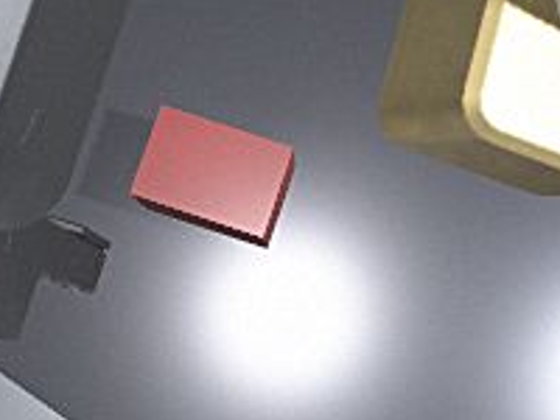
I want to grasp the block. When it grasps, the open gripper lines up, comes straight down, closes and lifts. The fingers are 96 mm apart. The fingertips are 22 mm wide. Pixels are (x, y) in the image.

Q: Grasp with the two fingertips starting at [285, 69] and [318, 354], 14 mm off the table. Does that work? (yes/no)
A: no
